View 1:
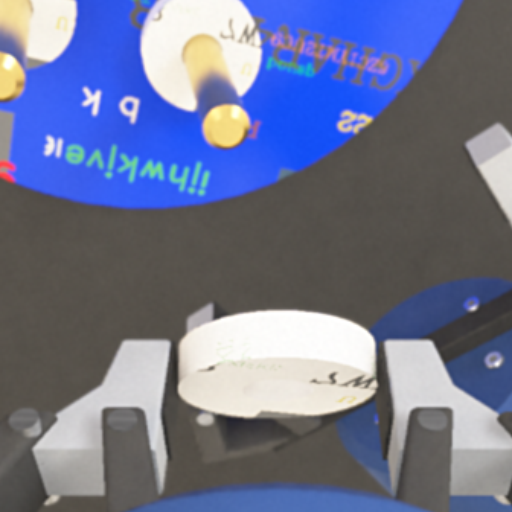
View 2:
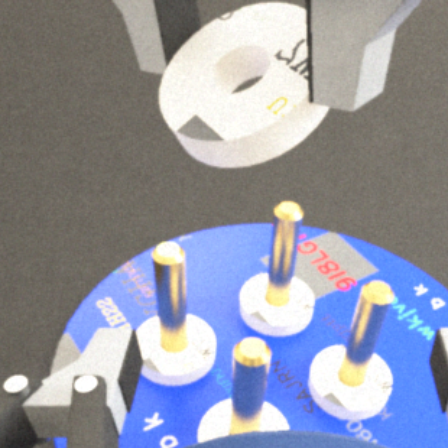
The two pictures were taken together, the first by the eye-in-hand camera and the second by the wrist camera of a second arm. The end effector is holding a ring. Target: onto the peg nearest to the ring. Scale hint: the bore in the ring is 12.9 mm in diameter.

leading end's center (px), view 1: (276, 349)
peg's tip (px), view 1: (227, 131)
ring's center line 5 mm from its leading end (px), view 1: (277, 375)
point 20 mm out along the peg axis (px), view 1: (240, 168)
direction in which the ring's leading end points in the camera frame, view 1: [-0.02, -0.94, 0.33]
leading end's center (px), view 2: (253, 99)
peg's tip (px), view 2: (252, 347)
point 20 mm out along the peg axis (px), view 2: (256, 303)
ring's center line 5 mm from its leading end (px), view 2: (245, 80)
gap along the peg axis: 81.7 mm
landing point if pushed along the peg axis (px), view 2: (237, 349)
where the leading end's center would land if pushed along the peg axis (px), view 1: (216, 146)
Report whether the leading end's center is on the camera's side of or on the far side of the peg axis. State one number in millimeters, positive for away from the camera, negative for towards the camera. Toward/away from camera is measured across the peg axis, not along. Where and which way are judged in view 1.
2.9
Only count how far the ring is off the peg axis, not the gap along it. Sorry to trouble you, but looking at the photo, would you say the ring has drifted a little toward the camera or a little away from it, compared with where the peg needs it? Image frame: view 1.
away
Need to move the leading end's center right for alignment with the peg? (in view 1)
yes
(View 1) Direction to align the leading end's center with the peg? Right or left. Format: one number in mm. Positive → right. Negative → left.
3.9
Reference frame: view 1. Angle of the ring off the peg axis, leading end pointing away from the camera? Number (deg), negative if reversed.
-26
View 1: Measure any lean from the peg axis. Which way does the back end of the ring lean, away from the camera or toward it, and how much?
Away from the camera, 26 degrees.
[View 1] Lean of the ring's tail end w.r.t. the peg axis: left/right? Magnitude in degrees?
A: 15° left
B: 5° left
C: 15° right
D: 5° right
A
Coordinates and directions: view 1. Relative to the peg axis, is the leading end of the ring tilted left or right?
right
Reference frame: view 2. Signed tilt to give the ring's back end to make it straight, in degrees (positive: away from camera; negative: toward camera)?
+19°
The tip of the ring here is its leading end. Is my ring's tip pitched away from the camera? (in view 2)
Yes.
